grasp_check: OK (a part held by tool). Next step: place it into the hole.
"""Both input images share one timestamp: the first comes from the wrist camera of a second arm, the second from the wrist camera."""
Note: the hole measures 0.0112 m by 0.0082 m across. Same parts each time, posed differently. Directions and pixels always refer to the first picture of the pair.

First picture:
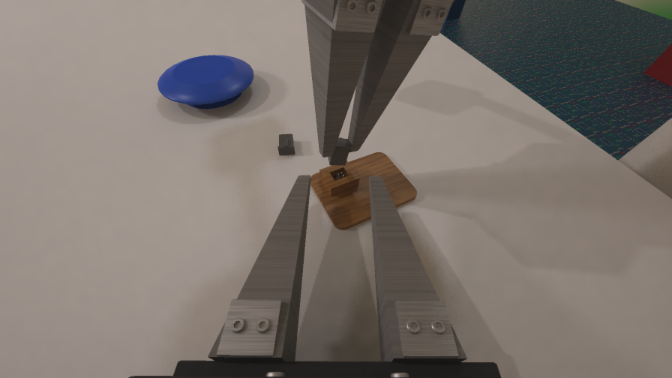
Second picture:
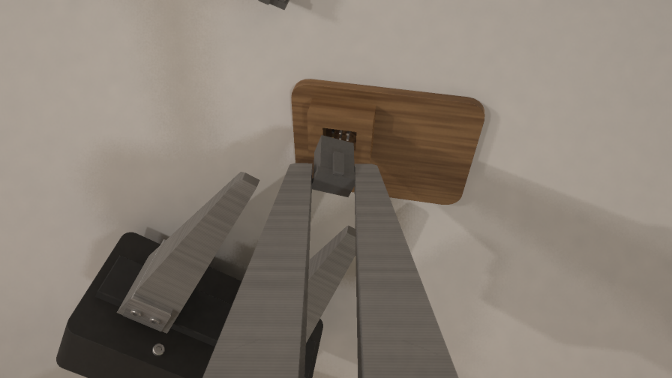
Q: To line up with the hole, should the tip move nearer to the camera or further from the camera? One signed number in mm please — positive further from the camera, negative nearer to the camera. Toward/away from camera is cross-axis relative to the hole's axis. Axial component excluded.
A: -3.2
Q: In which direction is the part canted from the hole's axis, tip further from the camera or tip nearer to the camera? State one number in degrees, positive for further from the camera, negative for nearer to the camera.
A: -4.4
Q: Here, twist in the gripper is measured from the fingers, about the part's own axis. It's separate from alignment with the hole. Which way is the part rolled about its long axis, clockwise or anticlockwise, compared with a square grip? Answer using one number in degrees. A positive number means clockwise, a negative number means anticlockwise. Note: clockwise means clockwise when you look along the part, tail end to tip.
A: +17.8
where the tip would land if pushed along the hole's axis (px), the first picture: [336, 170]

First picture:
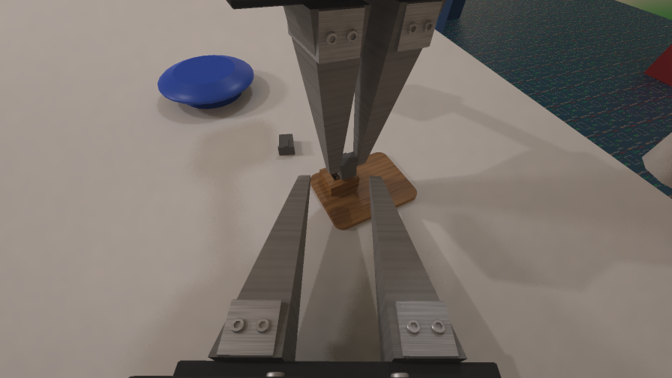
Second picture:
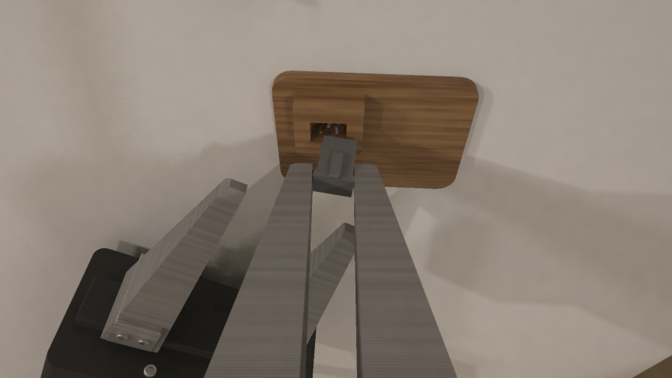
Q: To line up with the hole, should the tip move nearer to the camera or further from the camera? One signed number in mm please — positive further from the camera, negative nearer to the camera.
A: +1.2
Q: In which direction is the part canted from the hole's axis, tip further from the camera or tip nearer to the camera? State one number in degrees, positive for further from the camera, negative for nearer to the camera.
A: +6.2
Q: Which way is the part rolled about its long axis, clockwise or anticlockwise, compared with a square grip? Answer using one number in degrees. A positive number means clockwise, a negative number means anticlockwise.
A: +5.1
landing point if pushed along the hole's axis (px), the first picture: [346, 175]

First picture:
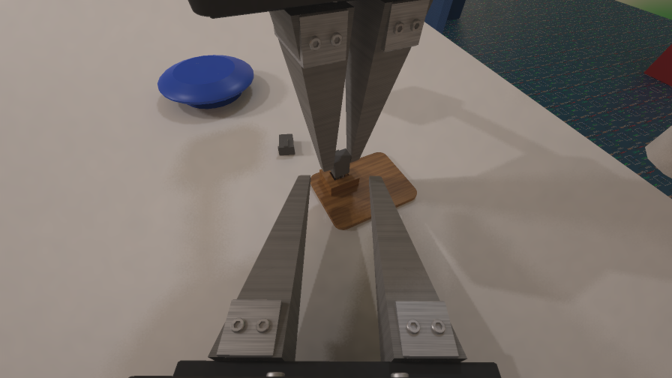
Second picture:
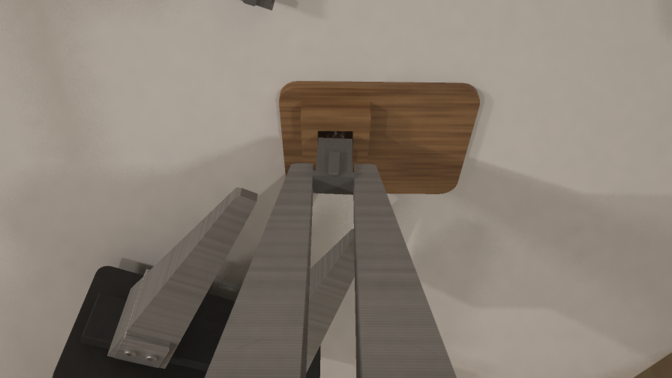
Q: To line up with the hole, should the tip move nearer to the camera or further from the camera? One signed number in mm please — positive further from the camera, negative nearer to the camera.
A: +0.2
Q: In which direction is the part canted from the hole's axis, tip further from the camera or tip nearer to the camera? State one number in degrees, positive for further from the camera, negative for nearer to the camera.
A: +3.2
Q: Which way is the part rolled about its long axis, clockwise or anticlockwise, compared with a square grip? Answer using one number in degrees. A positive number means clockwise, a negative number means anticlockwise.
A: +0.3
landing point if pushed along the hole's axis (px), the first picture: [339, 174]

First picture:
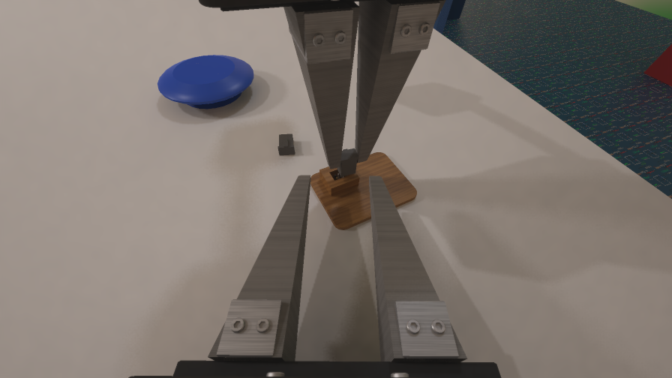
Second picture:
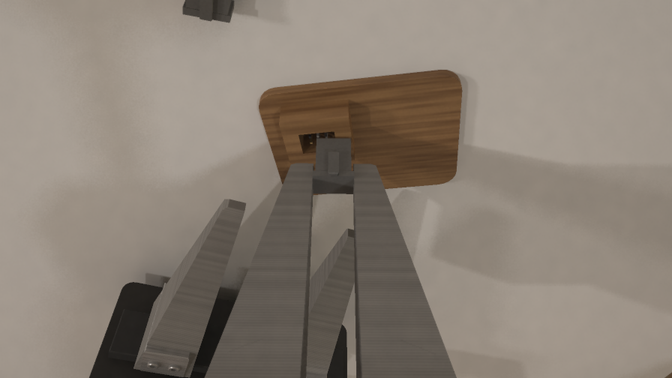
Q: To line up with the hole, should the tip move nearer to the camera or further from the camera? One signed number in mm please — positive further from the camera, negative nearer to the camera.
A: -1.5
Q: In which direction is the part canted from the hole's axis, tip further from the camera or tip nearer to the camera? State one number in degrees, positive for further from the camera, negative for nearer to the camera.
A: +1.0
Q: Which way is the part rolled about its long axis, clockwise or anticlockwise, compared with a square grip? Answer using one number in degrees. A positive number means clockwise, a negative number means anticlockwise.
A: 0.0
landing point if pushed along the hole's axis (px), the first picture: [346, 172]

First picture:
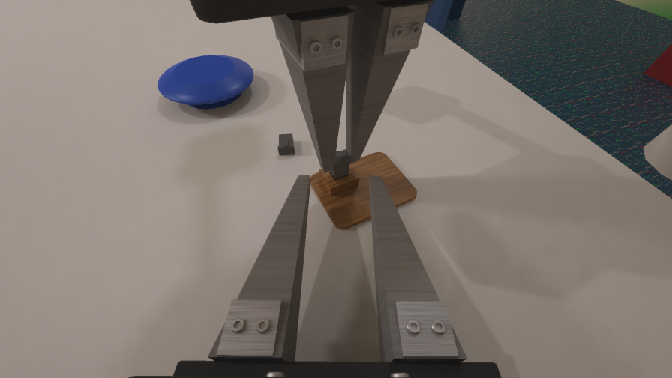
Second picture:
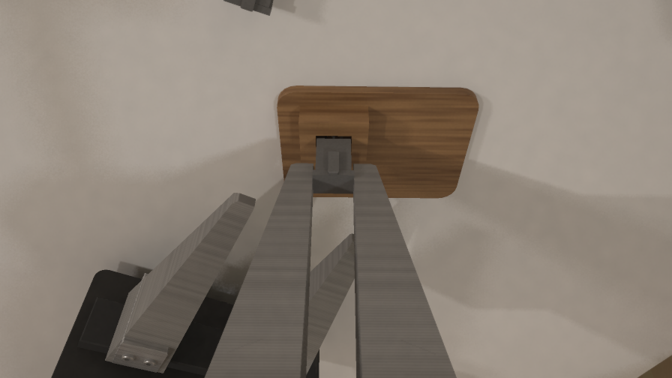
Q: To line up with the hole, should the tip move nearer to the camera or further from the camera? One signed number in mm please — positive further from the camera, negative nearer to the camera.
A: 0.0
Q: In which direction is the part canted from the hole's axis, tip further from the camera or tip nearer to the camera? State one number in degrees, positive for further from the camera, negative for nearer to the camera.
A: 0.0
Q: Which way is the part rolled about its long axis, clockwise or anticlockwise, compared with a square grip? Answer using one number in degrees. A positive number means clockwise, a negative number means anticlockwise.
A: 0.0
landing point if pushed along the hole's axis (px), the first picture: [339, 173]

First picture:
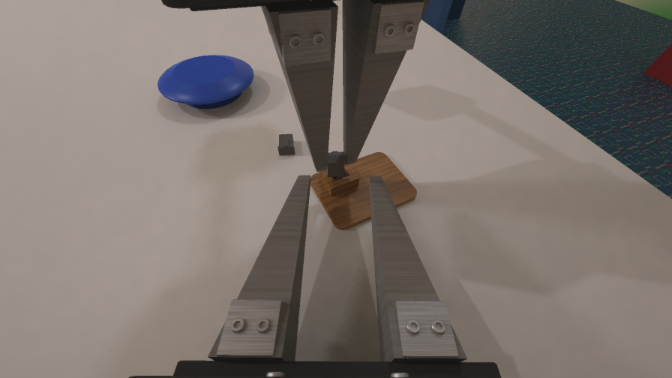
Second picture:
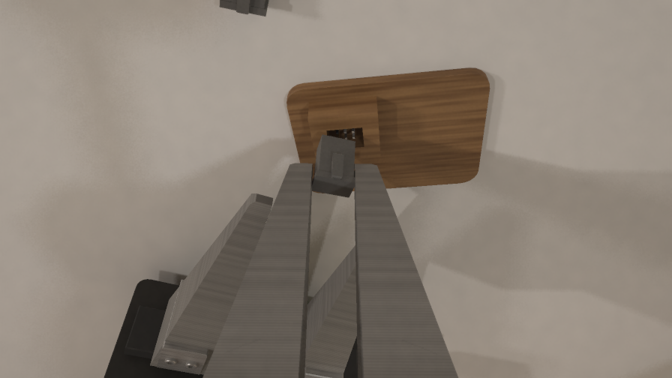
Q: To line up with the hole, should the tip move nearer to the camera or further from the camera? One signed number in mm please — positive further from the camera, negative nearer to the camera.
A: +1.1
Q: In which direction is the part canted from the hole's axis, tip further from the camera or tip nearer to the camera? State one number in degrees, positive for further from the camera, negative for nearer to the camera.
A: +8.0
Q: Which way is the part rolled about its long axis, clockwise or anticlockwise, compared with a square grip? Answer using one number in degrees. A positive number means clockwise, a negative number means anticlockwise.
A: +13.6
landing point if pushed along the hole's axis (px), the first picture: [335, 174]
